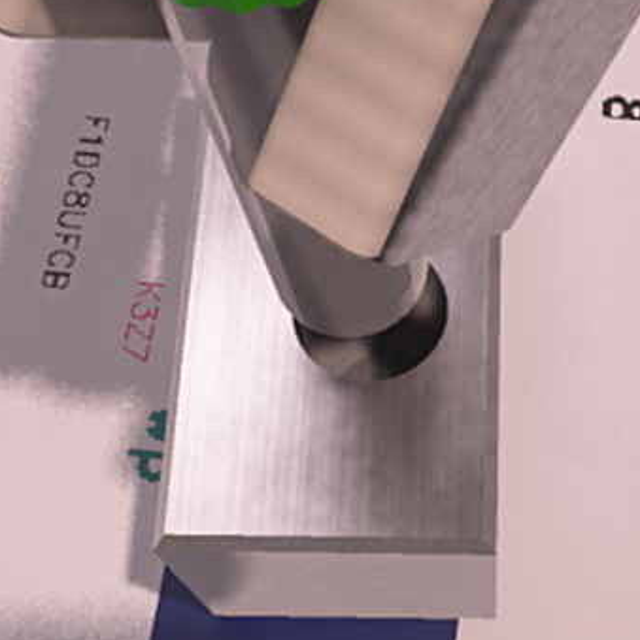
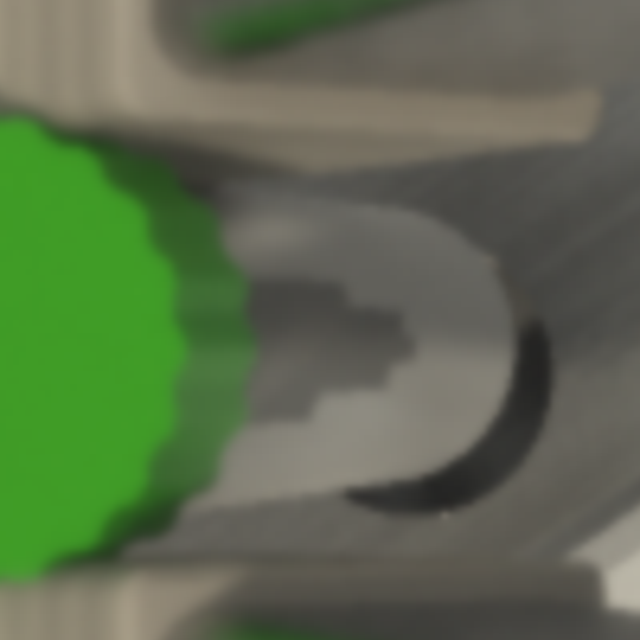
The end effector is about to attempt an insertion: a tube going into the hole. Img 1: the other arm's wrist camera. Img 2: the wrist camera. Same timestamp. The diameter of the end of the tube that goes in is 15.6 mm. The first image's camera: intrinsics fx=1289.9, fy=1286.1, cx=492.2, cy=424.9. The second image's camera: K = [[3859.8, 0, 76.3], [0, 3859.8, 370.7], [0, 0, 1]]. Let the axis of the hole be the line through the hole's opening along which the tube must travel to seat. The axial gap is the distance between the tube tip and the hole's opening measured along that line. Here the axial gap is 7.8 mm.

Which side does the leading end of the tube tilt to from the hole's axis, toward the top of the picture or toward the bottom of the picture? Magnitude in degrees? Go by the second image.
2° up
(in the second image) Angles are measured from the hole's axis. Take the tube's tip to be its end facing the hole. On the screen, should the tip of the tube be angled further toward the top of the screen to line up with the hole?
No
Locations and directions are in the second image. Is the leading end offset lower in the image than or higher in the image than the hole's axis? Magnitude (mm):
1.5 mm higher
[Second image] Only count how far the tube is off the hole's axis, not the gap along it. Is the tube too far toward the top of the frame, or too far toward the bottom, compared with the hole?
Too far toward the top
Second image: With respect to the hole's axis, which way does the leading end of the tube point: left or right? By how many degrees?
3° right
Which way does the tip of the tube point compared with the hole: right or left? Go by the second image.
Right
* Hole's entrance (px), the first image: x=370, y=309
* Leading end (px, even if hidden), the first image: x=350, y=268
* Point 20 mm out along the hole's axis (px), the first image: x=350, y=215
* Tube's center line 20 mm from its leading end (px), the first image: x=326, y=174
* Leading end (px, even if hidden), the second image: x=384, y=344
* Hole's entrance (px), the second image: x=413, y=375
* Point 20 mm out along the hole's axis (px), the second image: x=338, y=364
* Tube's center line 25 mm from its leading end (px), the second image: x=258, y=346
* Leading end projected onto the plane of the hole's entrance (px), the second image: x=412, y=349
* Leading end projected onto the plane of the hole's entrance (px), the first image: x=358, y=302
